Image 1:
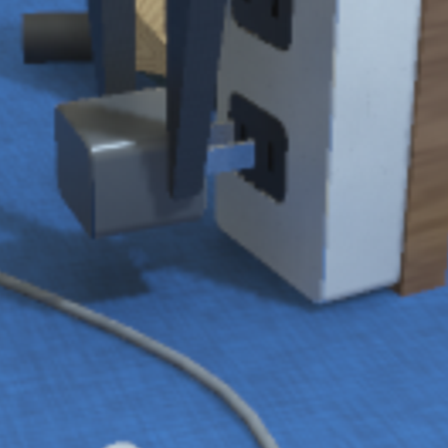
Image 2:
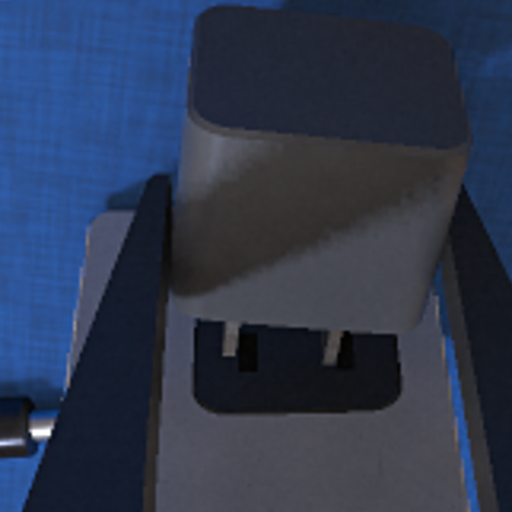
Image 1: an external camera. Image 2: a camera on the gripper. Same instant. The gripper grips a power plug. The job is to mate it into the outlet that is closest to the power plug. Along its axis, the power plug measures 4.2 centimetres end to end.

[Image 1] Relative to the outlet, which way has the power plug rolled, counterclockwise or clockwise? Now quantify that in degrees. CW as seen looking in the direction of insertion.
0.0°
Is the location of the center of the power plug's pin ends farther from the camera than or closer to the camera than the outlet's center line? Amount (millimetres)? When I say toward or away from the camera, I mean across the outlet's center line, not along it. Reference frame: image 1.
closer, 3.5 mm
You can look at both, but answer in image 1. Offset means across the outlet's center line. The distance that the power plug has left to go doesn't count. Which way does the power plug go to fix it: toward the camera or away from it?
Away from the camera, 3.5 mm.
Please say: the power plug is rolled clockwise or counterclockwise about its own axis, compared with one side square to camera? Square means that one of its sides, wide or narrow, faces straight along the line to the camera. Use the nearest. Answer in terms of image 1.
clockwise
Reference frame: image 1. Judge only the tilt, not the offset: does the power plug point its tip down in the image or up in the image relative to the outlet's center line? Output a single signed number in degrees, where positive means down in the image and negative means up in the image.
3.6
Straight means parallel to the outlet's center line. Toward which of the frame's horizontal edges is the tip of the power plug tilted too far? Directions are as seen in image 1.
Toward the bottom edge
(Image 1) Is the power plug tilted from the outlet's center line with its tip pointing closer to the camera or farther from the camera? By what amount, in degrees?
closer, 7.5°
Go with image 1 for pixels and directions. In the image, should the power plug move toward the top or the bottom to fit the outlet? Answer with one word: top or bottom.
bottom
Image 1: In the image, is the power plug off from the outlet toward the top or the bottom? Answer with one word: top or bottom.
top
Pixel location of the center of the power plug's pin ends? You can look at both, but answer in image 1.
(244, 142)
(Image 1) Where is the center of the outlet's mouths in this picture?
(256, 147)
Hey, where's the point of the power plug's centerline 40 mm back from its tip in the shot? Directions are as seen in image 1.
(81, 169)
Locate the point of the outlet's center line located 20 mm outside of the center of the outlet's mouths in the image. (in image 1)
(182, 165)
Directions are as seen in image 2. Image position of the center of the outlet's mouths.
(296, 350)
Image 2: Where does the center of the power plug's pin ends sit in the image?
(278, 344)
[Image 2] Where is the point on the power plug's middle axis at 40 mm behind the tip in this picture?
(326, 88)
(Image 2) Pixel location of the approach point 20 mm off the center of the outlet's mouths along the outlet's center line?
(294, 239)
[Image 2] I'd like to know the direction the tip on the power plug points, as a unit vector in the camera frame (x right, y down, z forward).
[-0.17, 0.80, 0.57]
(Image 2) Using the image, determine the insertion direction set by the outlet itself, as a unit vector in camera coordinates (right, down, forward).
[-0.03, 0.81, 0.59]
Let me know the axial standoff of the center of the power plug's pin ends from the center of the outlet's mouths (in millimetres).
4.8 mm
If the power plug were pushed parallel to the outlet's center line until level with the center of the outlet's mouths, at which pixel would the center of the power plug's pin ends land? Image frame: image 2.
(279, 369)
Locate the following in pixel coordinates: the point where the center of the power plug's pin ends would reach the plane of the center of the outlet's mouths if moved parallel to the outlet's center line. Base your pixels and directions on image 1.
(262, 138)
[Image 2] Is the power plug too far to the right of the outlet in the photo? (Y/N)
N
